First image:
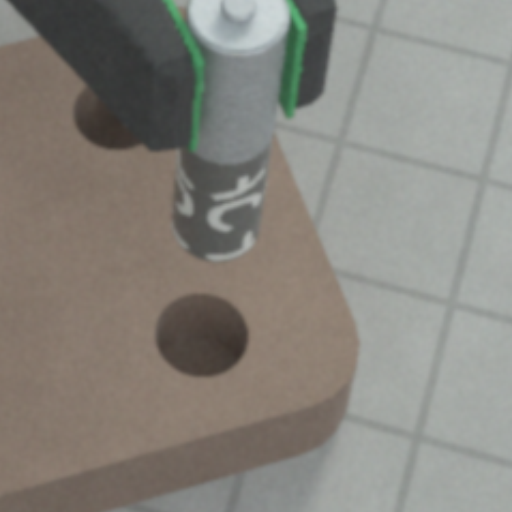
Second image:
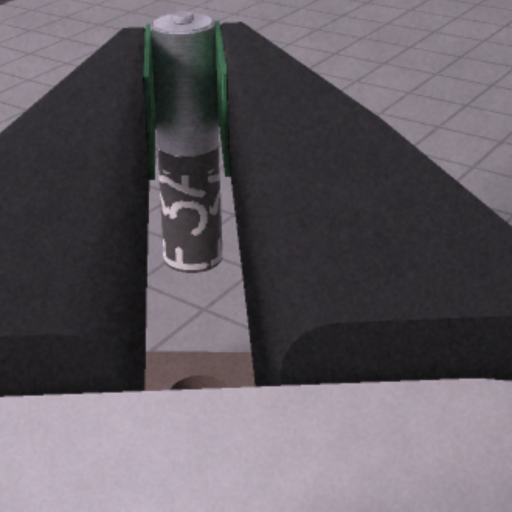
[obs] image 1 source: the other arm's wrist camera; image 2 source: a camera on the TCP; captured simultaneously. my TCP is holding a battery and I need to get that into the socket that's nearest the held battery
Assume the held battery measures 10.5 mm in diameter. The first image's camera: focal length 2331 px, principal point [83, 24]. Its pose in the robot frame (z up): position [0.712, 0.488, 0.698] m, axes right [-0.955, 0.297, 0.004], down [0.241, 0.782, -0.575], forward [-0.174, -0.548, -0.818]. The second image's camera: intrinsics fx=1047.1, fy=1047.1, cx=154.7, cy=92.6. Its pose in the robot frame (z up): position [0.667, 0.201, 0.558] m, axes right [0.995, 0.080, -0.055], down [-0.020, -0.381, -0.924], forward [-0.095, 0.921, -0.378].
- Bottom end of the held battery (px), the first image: [215, 224]
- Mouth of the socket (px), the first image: [201, 334]
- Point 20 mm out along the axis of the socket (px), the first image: [209, 257]
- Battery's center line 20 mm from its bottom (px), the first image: [225, 134]
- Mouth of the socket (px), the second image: [199, 395]
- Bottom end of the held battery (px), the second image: [193, 259]
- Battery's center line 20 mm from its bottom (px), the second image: [188, 156]
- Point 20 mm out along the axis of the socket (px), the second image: [195, 304]
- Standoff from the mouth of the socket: 29.1 mm
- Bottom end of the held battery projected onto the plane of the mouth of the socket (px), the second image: [199, 393]
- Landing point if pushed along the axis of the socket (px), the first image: [204, 339]
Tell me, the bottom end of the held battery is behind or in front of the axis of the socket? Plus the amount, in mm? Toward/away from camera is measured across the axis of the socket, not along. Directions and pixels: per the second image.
0.7 mm behind
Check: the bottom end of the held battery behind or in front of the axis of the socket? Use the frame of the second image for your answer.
Behind
